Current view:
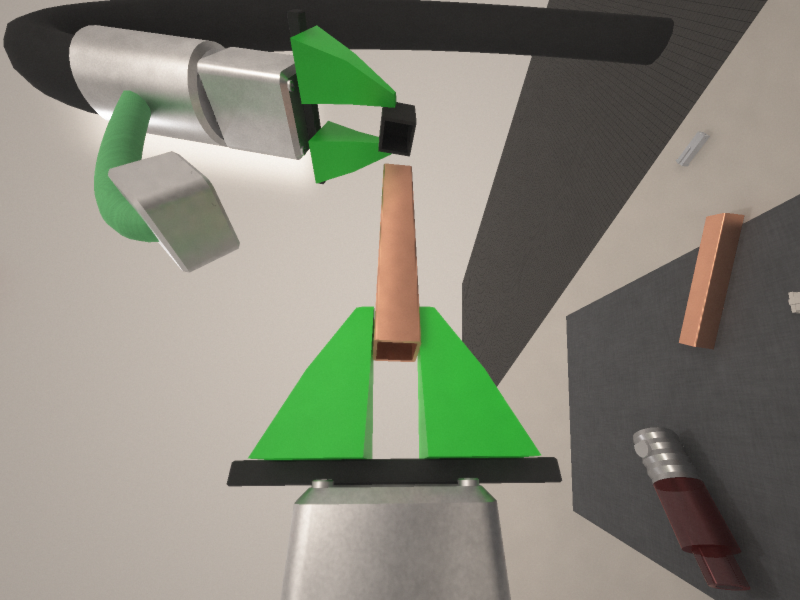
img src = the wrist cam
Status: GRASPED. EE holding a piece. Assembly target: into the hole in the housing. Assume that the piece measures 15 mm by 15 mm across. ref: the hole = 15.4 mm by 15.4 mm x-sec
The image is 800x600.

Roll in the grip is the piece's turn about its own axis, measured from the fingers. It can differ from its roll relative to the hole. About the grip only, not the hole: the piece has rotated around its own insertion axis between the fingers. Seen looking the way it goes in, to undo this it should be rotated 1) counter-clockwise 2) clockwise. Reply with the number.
1
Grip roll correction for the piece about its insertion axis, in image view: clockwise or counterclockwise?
counterclockwise
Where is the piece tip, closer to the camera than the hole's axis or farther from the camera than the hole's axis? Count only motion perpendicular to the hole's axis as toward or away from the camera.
farther
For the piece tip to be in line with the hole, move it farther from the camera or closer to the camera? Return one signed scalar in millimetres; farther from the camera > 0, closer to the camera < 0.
-10.2
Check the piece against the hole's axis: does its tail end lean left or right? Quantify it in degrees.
left, 0.4 deg
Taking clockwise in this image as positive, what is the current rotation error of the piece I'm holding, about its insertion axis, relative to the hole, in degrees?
-4.1°
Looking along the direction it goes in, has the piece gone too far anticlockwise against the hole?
Yes
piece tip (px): (396, 177)
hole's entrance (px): (396, 137)
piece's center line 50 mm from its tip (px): (396, 240)
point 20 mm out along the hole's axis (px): (396, 155)
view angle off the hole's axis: 24.3 deg
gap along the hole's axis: 23.8 mm
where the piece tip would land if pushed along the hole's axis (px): (396, 155)
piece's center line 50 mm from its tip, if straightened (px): (397, 240)
